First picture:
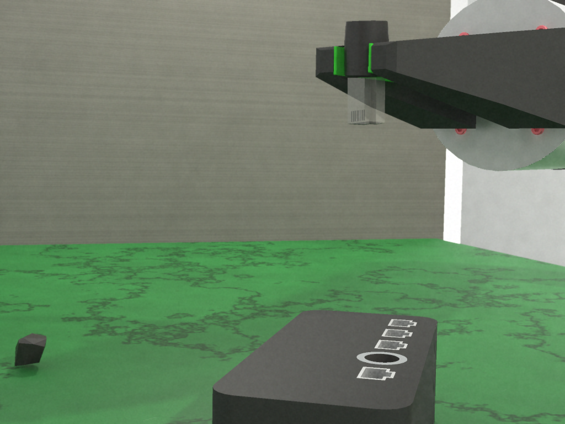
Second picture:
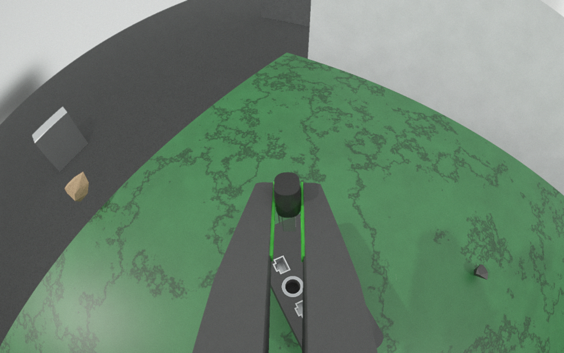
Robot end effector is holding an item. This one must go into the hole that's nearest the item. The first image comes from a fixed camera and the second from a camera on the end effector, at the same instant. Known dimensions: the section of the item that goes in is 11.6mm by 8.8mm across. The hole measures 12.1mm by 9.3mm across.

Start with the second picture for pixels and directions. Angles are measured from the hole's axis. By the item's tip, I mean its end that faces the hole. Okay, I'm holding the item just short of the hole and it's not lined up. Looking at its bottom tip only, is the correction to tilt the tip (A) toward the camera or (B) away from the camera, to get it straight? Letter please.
B
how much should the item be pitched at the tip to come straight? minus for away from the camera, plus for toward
-7°
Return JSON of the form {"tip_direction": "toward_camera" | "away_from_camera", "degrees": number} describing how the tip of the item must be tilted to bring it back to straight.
{"tip_direction": "away_from_camera", "degrees": 7}
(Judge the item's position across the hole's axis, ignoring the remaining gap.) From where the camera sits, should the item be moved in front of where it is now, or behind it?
in front
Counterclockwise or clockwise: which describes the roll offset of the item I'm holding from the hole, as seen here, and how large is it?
Clockwise, 26°.
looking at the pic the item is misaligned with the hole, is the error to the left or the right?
to the right
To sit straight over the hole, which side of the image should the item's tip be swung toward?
Left
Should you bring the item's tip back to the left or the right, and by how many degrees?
The left, 4°
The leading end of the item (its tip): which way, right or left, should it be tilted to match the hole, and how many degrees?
Left, 4°
